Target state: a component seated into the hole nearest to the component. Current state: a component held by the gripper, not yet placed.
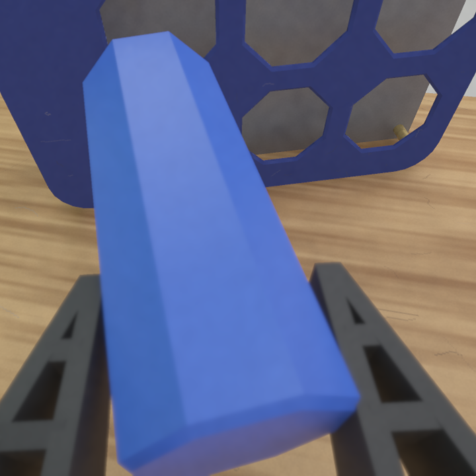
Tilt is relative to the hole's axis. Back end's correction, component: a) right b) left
b
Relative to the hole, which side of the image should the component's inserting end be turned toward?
Right
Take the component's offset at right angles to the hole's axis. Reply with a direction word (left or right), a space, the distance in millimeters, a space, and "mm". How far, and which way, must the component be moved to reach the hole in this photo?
right 4.6 mm
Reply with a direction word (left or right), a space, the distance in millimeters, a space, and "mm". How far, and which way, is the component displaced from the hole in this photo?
left 4.6 mm
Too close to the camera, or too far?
Too close.
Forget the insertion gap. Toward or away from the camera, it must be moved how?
Away from the camera
